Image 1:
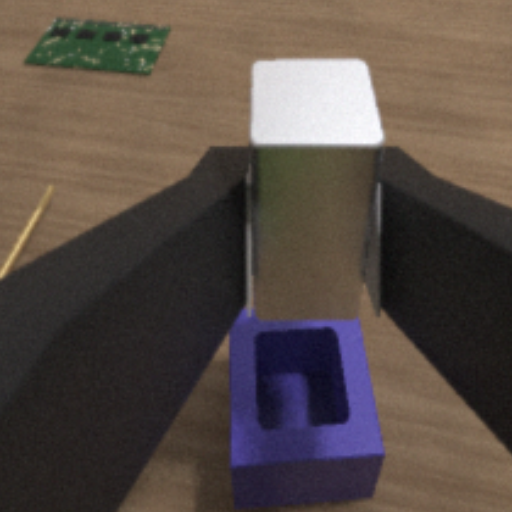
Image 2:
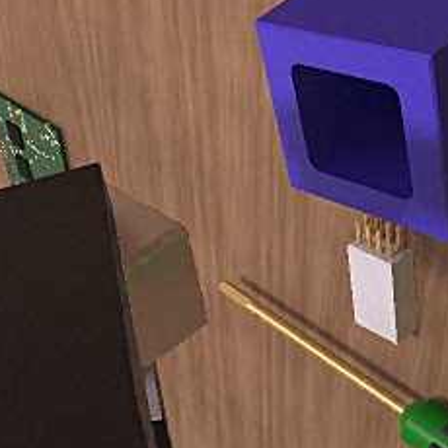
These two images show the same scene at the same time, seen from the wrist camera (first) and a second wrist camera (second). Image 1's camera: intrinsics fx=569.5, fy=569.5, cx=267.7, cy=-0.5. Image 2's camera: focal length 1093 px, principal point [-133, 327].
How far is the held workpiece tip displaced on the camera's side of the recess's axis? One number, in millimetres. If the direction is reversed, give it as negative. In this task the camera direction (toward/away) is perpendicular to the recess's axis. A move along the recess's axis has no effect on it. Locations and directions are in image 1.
-3.6
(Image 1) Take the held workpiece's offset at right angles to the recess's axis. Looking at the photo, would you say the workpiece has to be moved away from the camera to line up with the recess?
No
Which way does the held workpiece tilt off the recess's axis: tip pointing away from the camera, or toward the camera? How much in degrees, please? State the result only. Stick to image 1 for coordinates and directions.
Toward, 1.4°
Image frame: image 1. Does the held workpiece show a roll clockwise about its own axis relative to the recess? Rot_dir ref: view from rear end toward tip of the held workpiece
Yes
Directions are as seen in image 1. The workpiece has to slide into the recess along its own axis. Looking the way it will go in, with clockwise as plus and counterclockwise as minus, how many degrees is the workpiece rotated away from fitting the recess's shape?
+3.7°
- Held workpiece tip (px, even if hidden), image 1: [304, 272]
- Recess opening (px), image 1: [299, 375]
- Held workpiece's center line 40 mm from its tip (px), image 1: [311, 136]
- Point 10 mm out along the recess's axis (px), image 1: [301, 355]
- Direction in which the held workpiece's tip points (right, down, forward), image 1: [0.00, 0.84, 0.54]
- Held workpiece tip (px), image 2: [155, 251]
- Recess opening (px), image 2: [350, 130]
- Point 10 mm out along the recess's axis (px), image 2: [305, 163]
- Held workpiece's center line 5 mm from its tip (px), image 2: [130, 268]
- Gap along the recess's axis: 38.3 mm
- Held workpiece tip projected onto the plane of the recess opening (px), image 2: [332, 124]
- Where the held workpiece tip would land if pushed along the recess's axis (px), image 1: [299, 358]
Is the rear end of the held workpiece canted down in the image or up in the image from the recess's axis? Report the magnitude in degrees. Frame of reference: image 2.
Up, 0.9°
